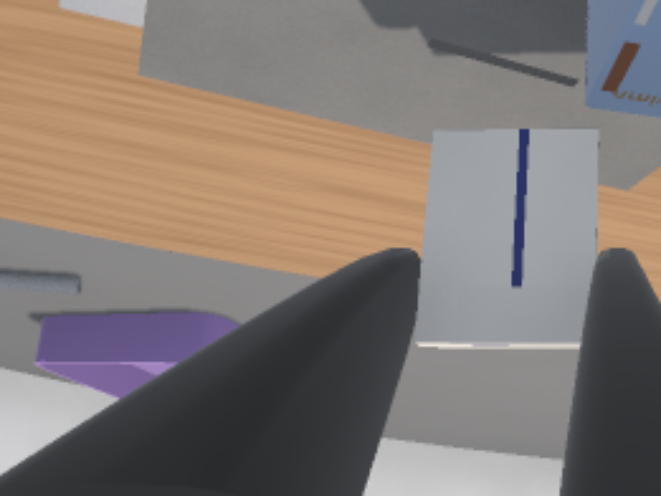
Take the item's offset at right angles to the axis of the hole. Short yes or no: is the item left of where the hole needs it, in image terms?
No
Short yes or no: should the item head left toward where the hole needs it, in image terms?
Yes
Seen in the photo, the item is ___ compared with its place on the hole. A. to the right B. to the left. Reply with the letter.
A
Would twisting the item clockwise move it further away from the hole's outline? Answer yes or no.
No
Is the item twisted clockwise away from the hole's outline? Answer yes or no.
No
